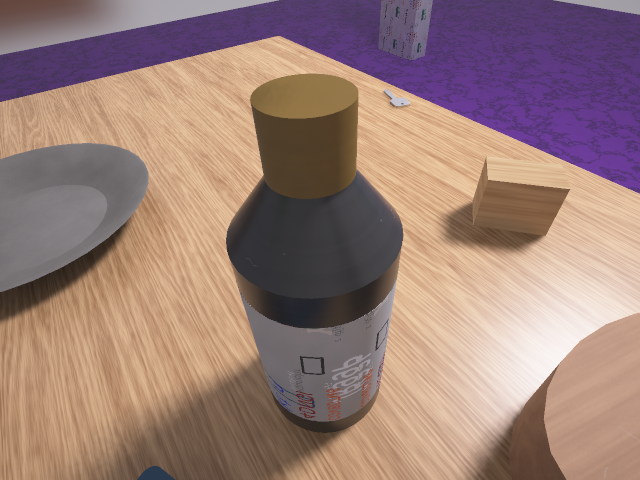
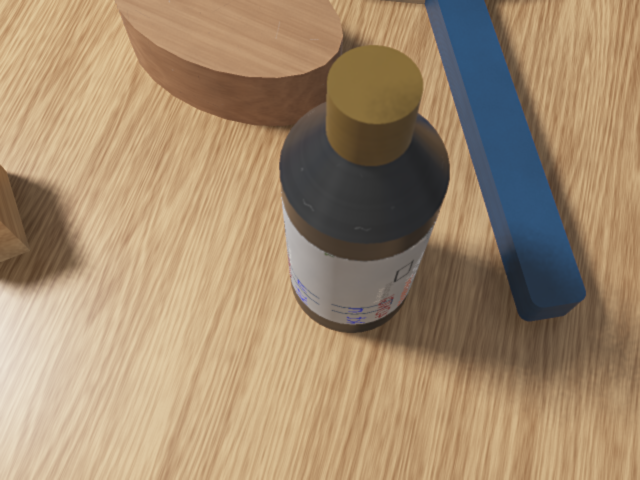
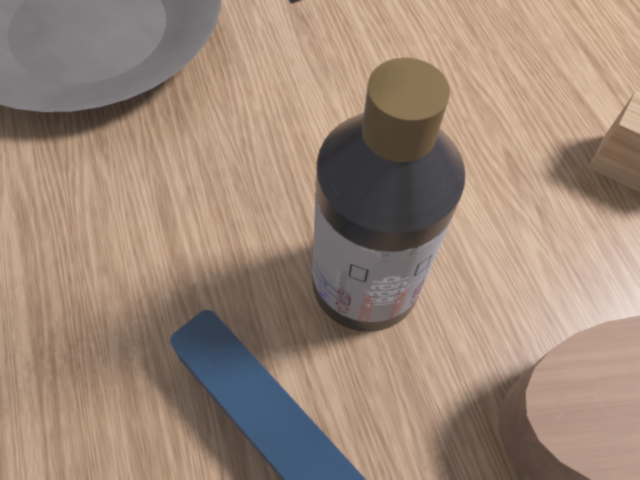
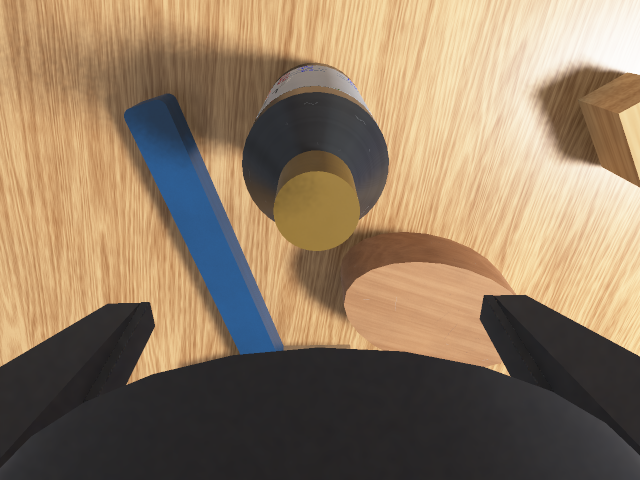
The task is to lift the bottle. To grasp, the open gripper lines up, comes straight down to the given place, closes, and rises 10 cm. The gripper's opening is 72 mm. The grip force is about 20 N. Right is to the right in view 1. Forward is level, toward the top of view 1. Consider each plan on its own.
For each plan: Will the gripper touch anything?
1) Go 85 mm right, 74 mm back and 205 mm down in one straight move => Yes
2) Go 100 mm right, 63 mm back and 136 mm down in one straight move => No
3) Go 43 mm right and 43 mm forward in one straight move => No
